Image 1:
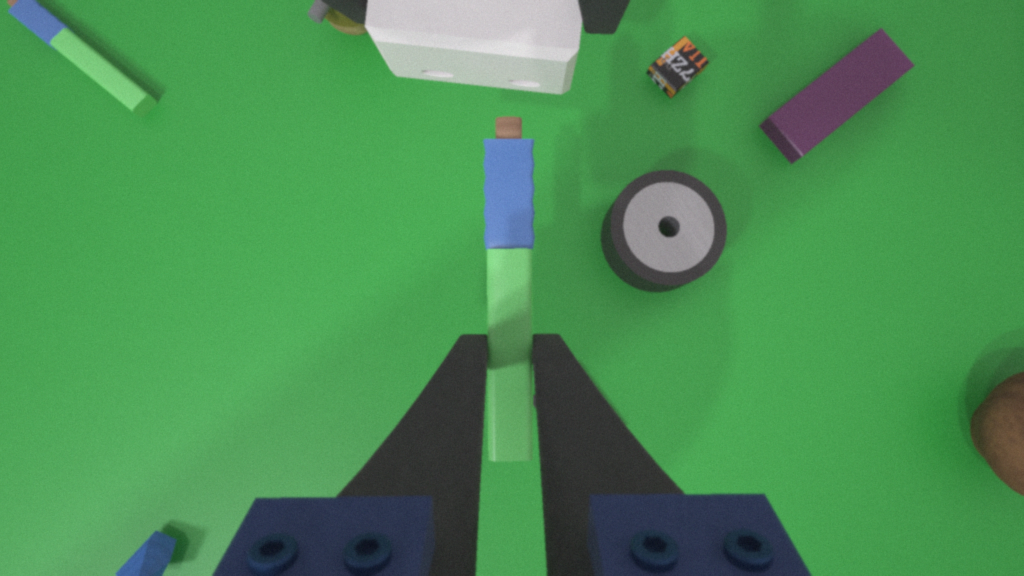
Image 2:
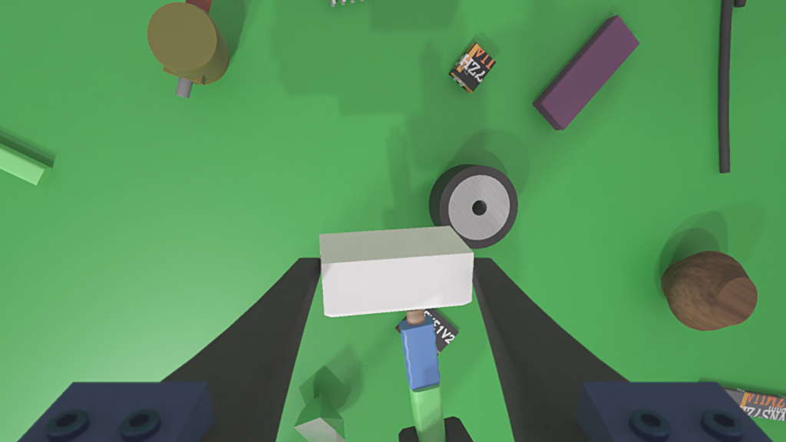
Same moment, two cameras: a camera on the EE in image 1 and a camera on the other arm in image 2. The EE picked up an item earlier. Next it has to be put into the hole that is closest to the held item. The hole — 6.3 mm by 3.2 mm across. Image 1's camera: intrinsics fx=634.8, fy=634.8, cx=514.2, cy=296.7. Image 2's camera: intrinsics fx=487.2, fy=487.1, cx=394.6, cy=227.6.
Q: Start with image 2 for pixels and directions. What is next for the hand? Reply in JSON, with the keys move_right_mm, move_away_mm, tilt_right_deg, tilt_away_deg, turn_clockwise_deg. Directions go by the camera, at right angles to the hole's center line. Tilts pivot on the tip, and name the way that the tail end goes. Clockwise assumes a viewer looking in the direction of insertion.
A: {"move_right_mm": 2.3, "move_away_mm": 0.7, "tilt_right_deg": -6, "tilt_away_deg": -3, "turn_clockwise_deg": -1}
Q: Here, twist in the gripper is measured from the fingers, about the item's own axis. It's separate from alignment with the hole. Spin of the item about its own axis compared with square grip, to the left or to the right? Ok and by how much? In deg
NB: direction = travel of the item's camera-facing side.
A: 0 degrees
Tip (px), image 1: (508, 117)
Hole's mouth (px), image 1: (524, 83)
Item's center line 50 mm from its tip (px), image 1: (510, 357)
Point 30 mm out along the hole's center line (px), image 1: (507, 225)
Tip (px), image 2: (414, 308)
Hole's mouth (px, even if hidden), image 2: (422, 285)
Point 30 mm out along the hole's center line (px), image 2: (421, 370)
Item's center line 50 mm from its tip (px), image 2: (430, 436)
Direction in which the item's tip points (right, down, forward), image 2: [-0.12, -0.93, -0.36]
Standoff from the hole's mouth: 0.76 cm
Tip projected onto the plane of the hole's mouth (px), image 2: (415, 285)
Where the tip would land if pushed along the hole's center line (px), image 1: (512, 81)
